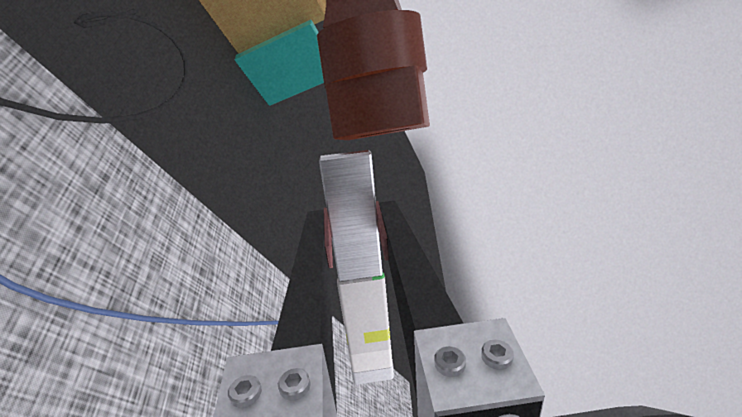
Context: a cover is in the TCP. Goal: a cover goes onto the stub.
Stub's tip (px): [344, 153]
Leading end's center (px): [382, 132]
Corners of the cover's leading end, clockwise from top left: [332, 139], [424, 123], [430, 126], [347, 140]
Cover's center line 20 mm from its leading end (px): [372, 63]
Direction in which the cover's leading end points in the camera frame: [0.14, 0.99, 0.09]
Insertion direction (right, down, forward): [0.08, 0.84, 0.53]
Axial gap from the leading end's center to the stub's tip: 5 mm
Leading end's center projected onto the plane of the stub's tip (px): [383, 148]
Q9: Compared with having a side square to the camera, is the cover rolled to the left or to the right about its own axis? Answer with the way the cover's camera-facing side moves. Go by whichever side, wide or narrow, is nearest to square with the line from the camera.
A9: Left
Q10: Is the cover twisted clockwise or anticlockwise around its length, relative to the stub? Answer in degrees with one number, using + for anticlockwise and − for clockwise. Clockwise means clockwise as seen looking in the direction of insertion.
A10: -18
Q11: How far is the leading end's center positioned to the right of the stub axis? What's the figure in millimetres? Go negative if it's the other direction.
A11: +12
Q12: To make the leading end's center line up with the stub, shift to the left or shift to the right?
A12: Left
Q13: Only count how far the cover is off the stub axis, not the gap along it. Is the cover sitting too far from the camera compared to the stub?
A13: Yes
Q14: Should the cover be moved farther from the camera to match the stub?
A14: No
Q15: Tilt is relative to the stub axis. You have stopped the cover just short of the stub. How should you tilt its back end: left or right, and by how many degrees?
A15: Right, 3°
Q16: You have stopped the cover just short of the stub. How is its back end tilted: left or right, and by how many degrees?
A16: Left, 3°
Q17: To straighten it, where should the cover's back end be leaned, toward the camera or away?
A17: It should be leaned toward the camera.
